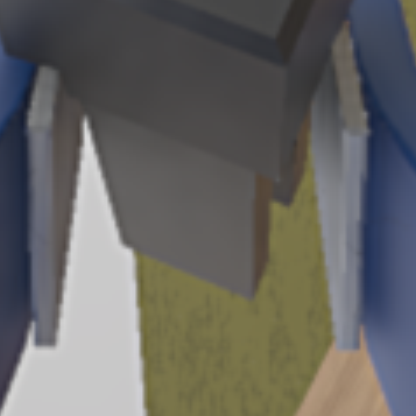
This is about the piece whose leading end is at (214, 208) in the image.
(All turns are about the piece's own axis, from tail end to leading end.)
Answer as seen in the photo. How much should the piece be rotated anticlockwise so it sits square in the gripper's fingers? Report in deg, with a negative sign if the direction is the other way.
+23
